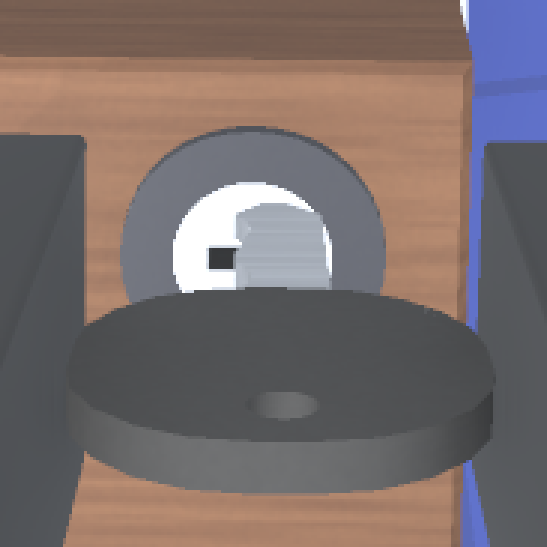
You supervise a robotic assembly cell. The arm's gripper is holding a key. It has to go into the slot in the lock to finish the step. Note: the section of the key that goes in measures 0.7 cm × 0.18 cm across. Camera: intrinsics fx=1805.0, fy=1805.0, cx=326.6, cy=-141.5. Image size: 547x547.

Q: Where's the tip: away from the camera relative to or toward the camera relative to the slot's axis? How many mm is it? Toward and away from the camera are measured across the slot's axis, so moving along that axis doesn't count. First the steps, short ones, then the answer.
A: Tip at (274, 215), slot at (252, 258)
Gap along the axis ≈ 6.8 mm
Pushed straight in, it lands at (277, 182)
Its miss has a component of 77.9 px toward the camera
Scale that way ≈ 11.6 px/mm
Offset = 77.9 / 11.6 = 6.7 mm
Answer: 6.7 mm toward

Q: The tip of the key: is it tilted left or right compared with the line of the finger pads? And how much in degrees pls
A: 1° left

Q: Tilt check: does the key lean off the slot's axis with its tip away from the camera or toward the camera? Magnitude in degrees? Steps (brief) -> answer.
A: If it were straight, the key would be seen about 22° from end-on
It's seen about 16° from end-on
Its tail end leans 22 - 16 = 6° toward the camera, so its tip points away from the camera
Answer: 6° away

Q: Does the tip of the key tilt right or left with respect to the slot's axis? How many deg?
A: 2° left
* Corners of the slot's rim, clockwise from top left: (208, 245), (296, 247), (296, 270), (208, 269)
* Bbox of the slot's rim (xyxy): [208, 245, 296, 270]
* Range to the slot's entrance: 15.1 cm
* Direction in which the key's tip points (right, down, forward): [-0.04, -0.09, 1.00]
